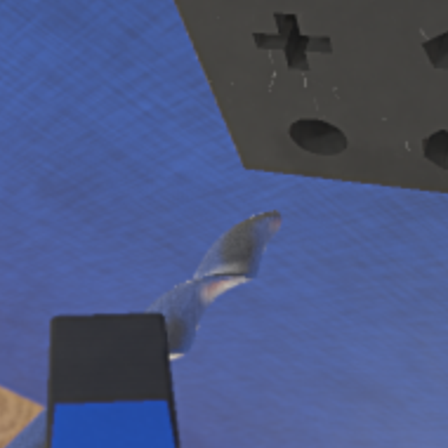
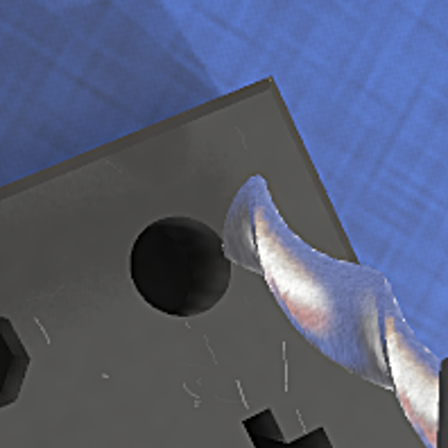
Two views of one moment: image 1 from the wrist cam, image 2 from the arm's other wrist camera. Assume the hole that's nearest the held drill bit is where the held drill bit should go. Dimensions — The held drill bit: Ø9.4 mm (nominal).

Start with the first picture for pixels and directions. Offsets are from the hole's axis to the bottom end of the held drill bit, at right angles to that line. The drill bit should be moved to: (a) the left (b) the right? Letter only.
b
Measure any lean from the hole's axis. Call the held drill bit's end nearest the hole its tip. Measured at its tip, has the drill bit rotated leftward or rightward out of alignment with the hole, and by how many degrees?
Rightward, 15°
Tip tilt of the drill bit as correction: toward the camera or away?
As correction, the tip should be tilted 30° toward the camera.
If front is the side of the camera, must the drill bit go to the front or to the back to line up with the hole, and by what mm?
To the front, 3.9 mm.
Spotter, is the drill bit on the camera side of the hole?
No
